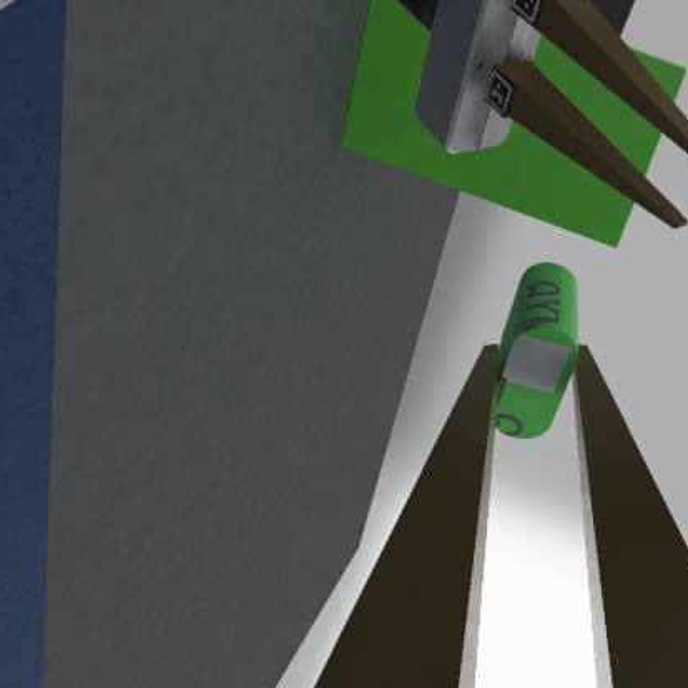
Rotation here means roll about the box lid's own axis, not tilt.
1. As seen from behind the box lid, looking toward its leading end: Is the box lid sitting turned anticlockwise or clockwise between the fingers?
Clockwise

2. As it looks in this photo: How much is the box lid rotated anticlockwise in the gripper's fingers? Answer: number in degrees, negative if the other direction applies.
-16.5

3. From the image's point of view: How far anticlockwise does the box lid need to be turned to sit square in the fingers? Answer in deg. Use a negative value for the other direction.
16.5

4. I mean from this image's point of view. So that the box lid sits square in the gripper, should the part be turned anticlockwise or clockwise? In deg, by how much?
Anticlockwise, 16.5 degrees
